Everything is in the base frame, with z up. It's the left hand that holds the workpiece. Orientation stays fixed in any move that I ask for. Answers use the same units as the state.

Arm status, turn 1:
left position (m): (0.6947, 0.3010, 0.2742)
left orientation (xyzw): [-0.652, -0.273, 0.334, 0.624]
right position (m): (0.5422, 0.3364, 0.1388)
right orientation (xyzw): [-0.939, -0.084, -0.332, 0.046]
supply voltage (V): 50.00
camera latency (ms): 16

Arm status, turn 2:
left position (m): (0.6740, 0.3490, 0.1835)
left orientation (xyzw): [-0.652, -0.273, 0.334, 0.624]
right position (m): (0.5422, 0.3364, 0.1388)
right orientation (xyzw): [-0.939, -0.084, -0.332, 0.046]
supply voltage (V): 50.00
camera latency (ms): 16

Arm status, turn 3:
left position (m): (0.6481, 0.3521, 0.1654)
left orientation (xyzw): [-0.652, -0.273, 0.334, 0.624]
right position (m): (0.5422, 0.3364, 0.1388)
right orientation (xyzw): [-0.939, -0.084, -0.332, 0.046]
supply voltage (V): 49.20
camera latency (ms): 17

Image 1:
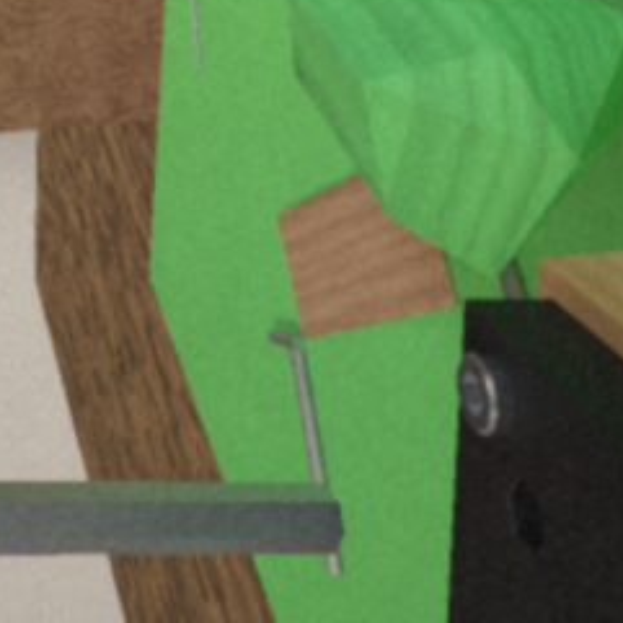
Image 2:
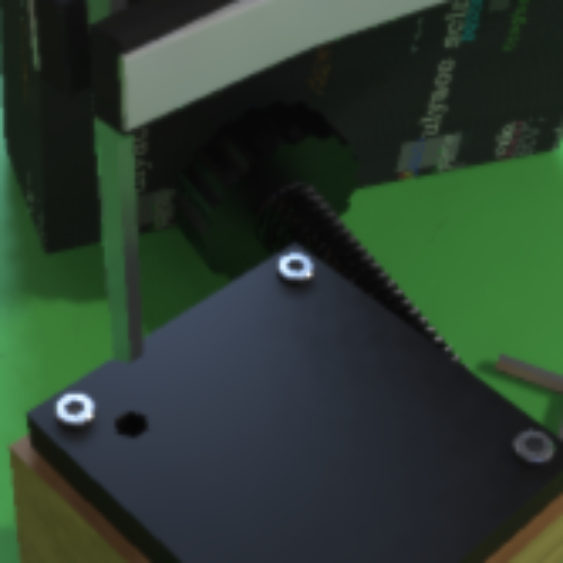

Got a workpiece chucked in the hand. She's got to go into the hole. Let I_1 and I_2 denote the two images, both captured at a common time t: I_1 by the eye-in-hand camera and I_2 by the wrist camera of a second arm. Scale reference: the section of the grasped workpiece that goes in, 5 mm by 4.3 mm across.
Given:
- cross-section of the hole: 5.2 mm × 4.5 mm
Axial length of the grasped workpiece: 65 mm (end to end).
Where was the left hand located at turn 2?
(0.6740, 0.3490, 0.1835)
